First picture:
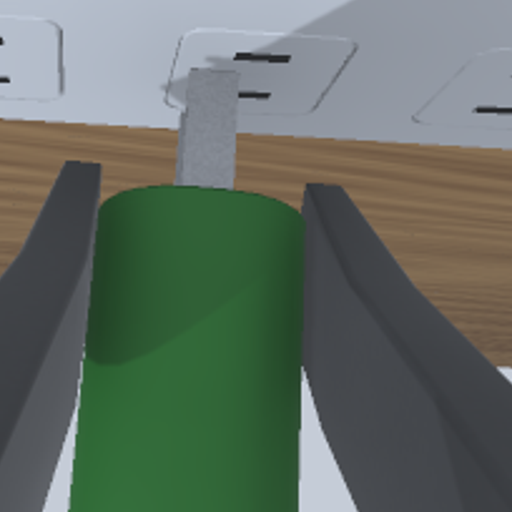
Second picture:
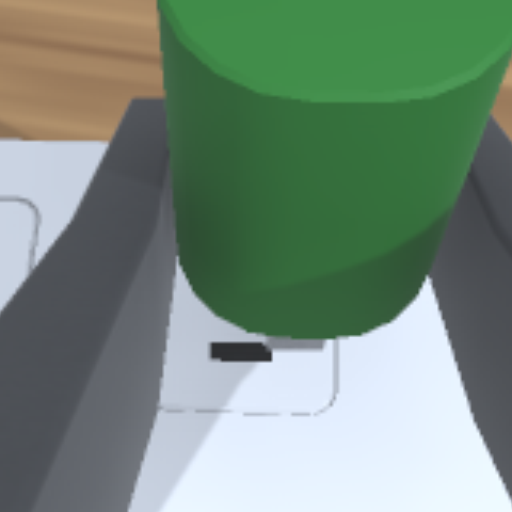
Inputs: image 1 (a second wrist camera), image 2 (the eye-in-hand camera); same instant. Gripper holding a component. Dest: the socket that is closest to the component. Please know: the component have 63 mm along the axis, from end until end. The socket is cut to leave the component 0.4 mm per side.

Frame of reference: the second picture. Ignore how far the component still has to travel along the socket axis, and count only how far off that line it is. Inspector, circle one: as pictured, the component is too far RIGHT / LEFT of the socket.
Right
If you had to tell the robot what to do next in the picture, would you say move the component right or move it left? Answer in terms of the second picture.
I'd say move it left.
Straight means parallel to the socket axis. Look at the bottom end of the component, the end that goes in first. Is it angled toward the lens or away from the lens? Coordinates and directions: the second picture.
away
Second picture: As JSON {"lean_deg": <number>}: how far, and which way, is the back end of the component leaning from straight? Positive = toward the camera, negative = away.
{"lean_deg": 5.0}
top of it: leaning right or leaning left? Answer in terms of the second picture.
right
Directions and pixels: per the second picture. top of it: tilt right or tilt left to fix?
left
